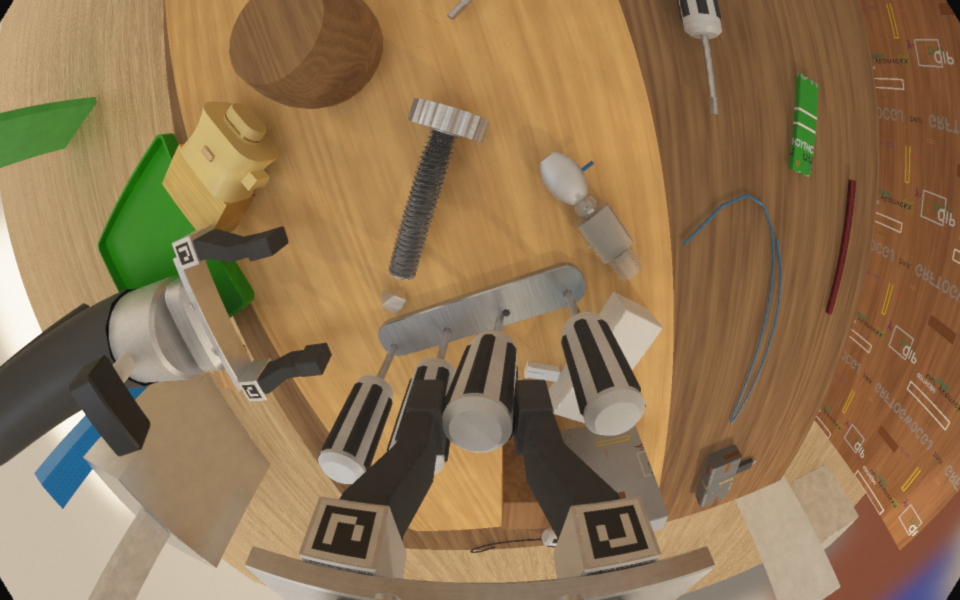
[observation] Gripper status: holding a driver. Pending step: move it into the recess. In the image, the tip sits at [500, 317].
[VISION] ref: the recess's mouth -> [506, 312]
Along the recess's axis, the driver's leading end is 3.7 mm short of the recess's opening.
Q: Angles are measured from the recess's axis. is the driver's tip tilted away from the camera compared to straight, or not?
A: yes
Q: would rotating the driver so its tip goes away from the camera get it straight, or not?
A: no
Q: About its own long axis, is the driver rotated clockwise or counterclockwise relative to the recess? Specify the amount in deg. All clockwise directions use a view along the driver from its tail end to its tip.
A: Can't tell exactly from this view: probably between 50 degrees clockwise and 17 degrees clockwise. A closer look or another angle would help.
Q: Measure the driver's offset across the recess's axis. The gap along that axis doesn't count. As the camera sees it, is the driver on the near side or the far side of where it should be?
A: the far side
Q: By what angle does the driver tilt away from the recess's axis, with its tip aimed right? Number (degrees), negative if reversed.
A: 4
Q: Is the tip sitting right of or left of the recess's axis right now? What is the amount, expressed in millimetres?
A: 3.5 mm left
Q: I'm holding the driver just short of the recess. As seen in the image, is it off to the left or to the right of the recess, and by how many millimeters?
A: To the left, 3.5 mm
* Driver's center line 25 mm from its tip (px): [497, 333]
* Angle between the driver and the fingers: 10 degrees
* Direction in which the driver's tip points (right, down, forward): [0.12, -0.27, 0.95]
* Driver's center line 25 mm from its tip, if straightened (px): [500, 340]
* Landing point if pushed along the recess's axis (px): [500, 314]
